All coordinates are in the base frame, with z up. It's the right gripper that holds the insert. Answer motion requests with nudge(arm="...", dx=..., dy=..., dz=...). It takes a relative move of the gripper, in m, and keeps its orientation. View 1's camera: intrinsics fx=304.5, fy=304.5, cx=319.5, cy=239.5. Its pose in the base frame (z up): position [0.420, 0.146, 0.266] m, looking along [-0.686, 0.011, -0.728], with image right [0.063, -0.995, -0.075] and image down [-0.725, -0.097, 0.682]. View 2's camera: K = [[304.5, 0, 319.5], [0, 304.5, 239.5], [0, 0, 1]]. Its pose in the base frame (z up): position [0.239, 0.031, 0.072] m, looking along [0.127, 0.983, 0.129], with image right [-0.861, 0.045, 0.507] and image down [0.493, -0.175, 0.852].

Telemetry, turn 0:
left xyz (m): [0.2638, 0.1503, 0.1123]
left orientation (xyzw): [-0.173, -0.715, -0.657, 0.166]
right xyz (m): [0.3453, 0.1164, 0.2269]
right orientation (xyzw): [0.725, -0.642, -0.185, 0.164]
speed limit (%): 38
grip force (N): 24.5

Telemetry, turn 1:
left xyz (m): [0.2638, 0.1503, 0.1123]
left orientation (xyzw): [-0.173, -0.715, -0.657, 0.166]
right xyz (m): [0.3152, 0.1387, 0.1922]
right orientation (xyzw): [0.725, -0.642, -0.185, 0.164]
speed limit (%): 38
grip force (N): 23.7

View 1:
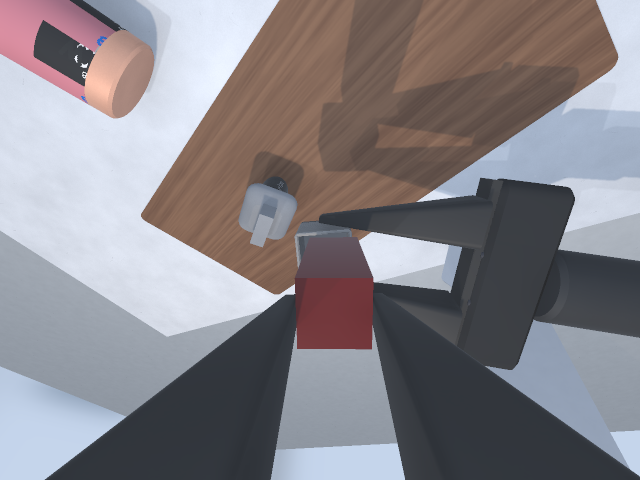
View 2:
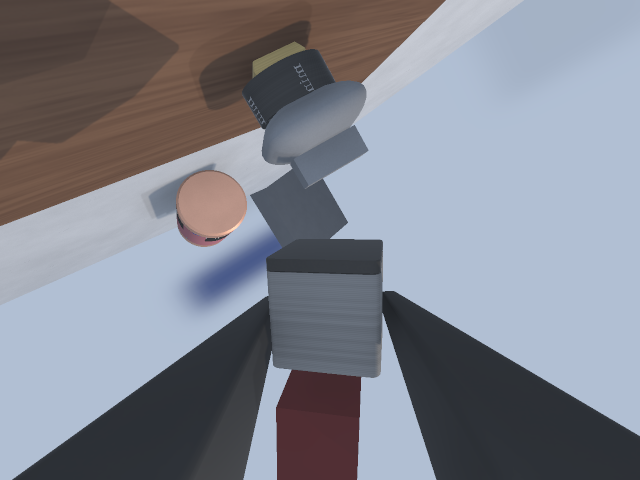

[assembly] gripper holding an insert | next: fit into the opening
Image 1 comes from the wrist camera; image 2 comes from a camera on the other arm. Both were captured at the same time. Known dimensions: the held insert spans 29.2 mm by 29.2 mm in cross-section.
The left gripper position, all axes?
[0.2638, 0.1503, 0.1123]

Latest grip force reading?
23.7 N

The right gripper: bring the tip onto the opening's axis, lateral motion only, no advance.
nudge(arm="right", dx=-0.0037, dy=0.0052, dz=0.0020)
